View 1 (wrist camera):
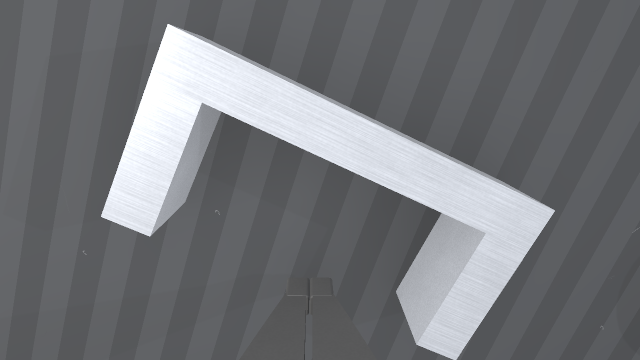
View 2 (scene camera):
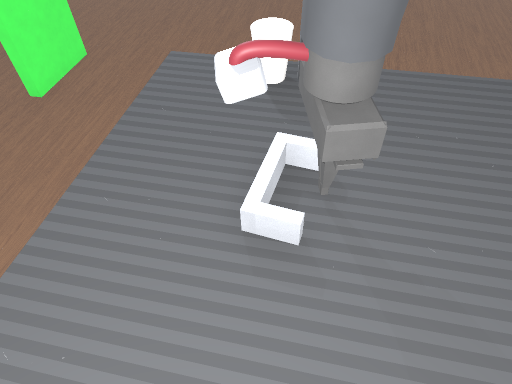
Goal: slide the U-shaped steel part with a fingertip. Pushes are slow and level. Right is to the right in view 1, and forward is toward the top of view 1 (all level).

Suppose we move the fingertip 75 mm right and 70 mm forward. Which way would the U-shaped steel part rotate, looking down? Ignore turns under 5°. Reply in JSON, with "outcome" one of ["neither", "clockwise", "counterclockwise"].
{"outcome": "counterclockwise"}

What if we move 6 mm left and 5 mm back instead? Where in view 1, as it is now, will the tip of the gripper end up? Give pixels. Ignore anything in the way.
(294, 296)

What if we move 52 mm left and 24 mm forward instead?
(176, 233)
